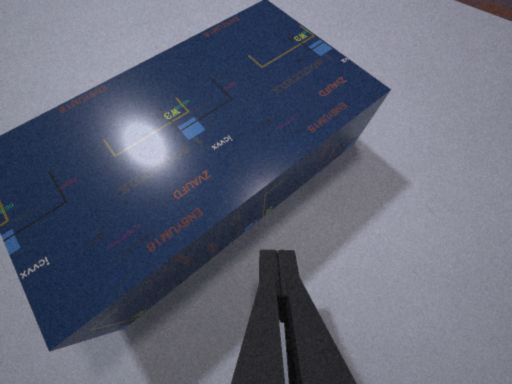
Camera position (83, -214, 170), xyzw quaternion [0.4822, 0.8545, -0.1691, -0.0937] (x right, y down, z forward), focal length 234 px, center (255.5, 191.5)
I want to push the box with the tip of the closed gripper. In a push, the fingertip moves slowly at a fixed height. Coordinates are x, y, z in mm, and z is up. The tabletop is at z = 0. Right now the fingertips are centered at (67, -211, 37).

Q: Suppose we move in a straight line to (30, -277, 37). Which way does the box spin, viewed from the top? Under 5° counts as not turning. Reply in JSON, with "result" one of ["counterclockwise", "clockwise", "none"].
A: {"result": "none"}

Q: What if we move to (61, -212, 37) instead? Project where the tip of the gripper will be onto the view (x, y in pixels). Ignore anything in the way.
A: (280, 253)

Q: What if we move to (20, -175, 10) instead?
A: (352, 234)

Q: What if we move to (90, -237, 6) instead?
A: (220, 278)

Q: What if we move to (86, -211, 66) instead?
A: (258, 297)

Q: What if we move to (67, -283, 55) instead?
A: (161, 187)

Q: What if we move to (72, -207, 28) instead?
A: (276, 277)
